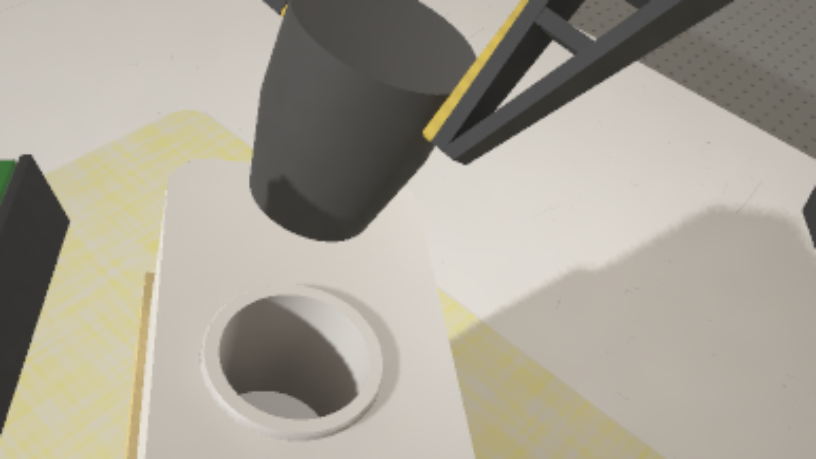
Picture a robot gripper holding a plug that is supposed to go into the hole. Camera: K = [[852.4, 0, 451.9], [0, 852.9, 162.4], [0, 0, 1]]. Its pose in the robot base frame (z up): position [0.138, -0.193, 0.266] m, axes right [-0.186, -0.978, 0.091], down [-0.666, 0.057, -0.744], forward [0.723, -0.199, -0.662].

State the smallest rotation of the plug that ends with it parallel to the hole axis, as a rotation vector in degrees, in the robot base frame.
[-8, -2, 0]

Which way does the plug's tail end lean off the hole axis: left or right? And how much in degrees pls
7° right

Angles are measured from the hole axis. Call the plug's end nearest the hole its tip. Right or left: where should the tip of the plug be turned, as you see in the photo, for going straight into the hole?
right

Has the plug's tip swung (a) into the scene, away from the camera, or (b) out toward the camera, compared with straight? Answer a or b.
b

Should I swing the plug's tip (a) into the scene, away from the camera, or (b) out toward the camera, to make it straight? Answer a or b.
a

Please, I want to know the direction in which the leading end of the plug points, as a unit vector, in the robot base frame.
[-0.03, 0.35, -0.94]

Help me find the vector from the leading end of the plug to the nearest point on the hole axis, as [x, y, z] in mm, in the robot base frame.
[-4.8, -3.3, -0.7]

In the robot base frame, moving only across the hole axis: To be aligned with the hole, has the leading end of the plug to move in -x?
yes

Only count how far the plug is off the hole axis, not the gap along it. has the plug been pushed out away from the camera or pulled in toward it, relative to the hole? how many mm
pushed out away from the camera, 3.6 mm

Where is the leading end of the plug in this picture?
[311, 195]

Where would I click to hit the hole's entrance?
[296, 353]

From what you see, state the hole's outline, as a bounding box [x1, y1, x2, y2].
[219, 294, 369, 419]

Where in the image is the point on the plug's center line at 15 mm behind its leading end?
[348, 115]

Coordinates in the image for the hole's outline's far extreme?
[311, 297]

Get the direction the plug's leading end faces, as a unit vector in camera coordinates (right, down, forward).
[-0.42, 0.74, 0.53]

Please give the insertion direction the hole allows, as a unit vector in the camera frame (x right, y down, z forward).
[-0.30, 0.74, 0.60]

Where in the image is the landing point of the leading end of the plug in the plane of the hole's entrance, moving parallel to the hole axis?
[274, 329]
